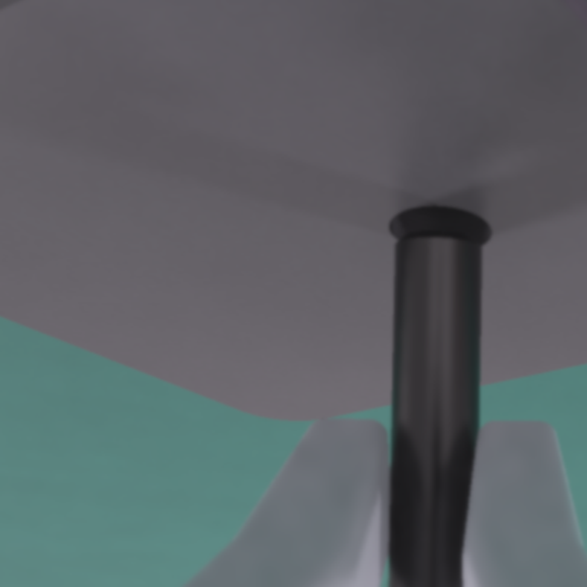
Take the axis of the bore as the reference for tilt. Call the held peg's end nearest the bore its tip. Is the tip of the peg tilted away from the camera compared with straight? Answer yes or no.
no
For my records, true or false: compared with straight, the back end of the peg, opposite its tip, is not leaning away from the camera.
False
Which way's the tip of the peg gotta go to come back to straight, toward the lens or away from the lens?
Away
